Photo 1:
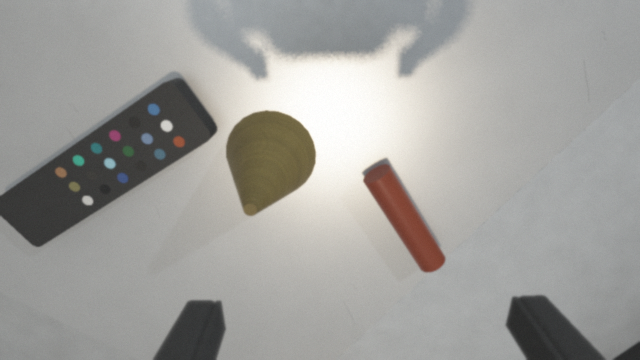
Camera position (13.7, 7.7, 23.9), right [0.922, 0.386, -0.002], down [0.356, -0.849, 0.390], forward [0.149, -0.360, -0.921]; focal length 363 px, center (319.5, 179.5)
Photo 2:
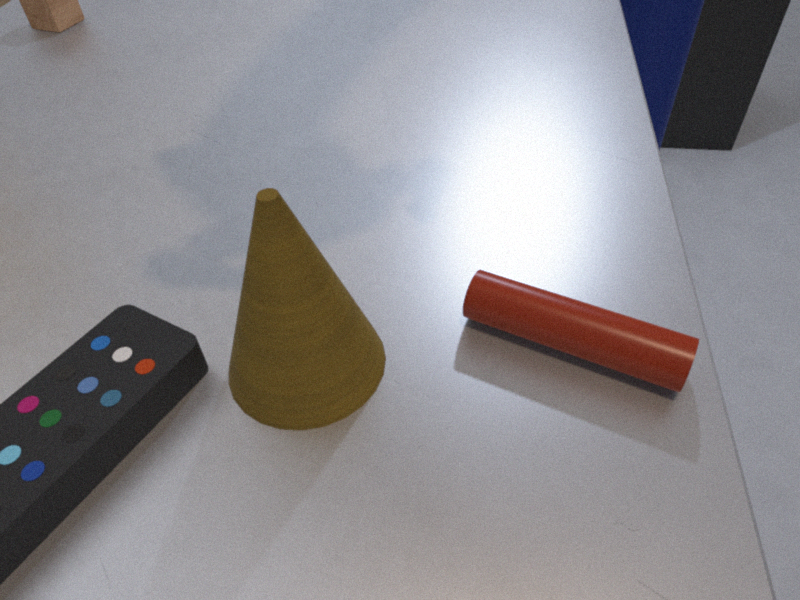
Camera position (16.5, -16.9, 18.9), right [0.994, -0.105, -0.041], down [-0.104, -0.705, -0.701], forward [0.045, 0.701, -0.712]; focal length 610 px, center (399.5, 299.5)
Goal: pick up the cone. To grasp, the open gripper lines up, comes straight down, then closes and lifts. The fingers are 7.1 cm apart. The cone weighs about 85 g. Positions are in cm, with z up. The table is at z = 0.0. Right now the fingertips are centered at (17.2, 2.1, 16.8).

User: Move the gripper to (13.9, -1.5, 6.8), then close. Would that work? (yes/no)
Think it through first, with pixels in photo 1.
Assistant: Open fingertips: (189, 204) and (324, 202)
Their height above the table: 6.8 cm
Way in: clear.
The fingers overlap it by 1.3 cm from their tips.
Width at the pads: 1.5 cm
Once gripped, the pads press on it about 20° from head-on.
Weight: about 85 g
Center of mass: (266, 166), 0.3 cm horizontally from the middle of where it's gripped
The pads can hold that.
Answer: yes

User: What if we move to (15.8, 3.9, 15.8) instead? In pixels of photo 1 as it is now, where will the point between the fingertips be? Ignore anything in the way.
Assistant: (338, 215)

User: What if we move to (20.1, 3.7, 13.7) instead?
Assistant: (455, 231)

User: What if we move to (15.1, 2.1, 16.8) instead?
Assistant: (285, 285)
